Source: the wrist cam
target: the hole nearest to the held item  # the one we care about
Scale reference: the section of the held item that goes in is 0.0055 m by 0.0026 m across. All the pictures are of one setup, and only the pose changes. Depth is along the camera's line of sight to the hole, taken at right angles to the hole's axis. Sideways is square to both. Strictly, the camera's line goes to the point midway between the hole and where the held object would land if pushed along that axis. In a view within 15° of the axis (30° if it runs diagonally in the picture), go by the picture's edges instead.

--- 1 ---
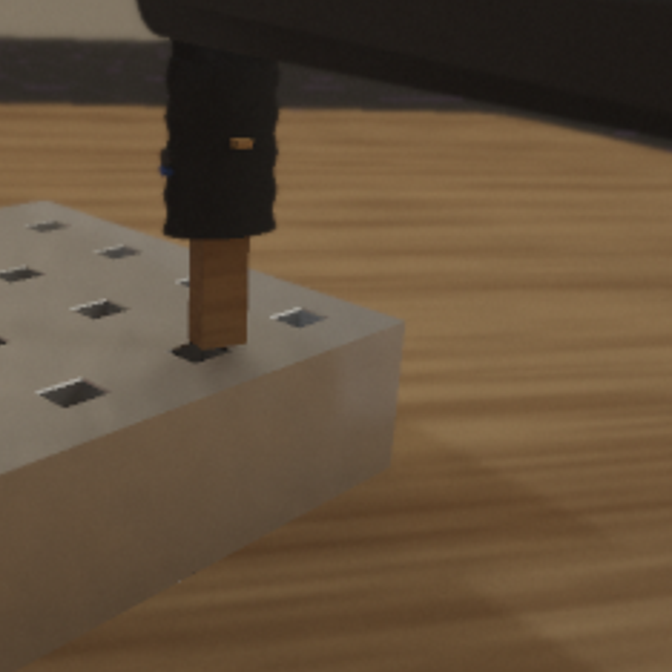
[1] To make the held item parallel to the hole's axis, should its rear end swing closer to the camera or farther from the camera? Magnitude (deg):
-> farther, 1°
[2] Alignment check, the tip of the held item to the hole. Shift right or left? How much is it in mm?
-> left, 2 mm
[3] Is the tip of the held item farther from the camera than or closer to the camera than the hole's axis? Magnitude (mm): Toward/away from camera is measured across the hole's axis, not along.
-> farther, 2 mm
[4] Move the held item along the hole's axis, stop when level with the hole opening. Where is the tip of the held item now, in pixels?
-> x=217, y=345
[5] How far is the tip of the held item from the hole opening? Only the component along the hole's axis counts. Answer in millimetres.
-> 0 mm

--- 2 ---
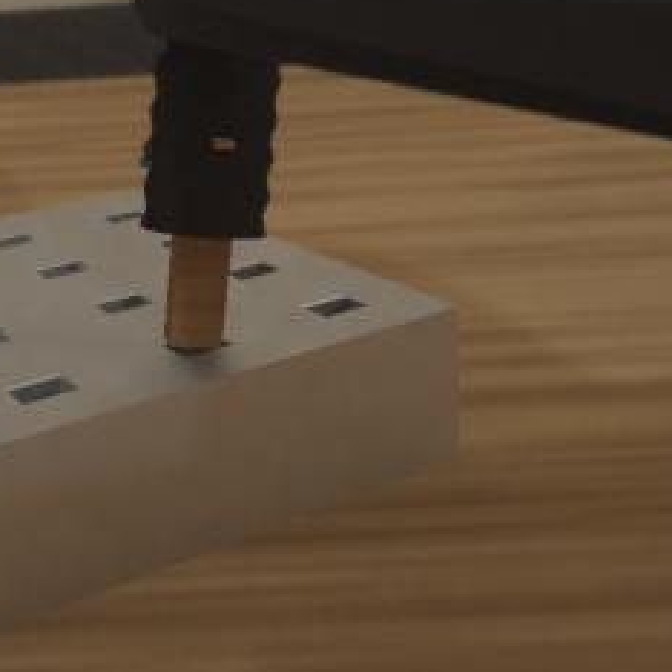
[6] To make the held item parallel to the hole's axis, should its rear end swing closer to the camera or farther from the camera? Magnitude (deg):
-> closer, 4°
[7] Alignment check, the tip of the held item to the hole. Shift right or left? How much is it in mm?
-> right, 1 mm
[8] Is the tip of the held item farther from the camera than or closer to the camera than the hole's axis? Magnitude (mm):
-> closer, 1 mm
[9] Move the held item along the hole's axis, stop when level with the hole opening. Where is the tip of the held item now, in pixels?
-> x=192, y=348
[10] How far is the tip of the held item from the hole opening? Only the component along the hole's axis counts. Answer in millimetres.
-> 1 mm

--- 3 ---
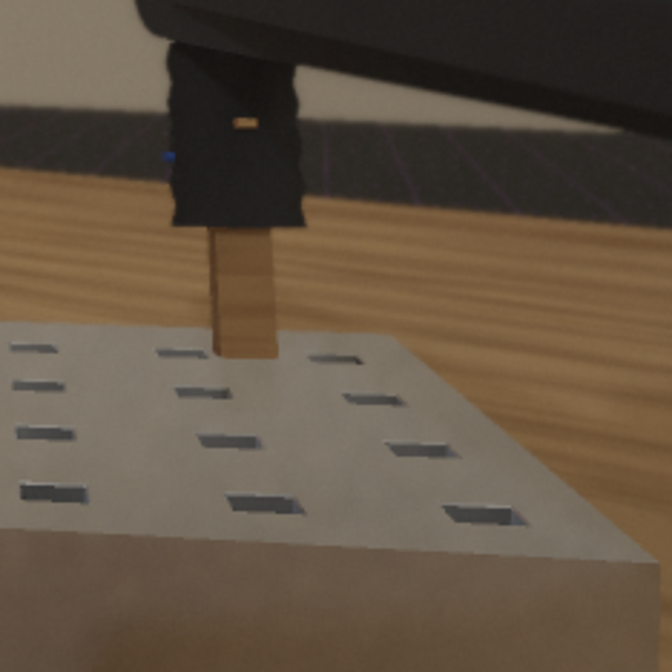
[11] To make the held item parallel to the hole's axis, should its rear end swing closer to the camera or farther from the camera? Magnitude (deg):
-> closer, 12°
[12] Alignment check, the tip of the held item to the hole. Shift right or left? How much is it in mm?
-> right, 2 mm
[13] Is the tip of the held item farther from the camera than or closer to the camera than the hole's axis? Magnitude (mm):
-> farther, 3 mm
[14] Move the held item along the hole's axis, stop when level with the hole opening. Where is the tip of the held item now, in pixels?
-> x=244, y=484
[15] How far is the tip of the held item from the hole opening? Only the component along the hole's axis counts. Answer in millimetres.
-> 12 mm

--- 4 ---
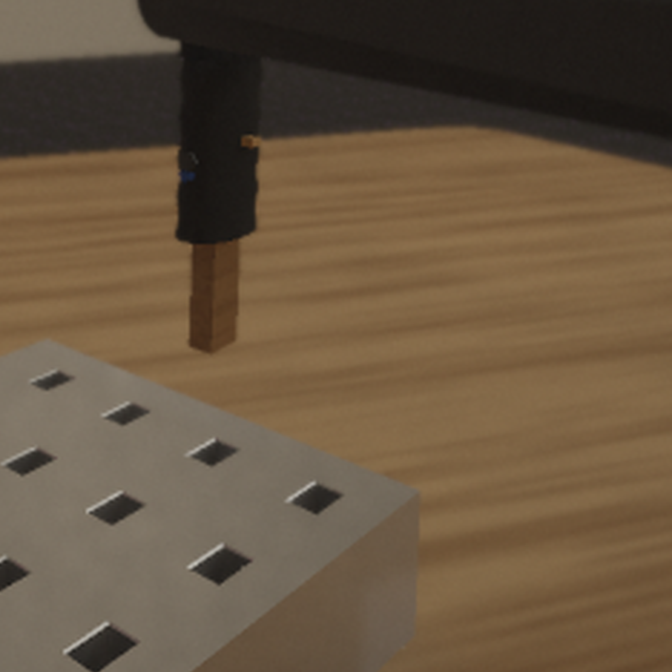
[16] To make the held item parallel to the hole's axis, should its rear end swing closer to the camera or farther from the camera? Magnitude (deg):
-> closer, 1°
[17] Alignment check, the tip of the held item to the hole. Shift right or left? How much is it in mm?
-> right, 1 mm
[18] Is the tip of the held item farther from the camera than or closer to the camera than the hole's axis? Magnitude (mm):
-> farther, 4 mm
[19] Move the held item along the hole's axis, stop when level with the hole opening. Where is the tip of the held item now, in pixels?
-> x=208, y=540
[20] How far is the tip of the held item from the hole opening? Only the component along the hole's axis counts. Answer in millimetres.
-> 22 mm
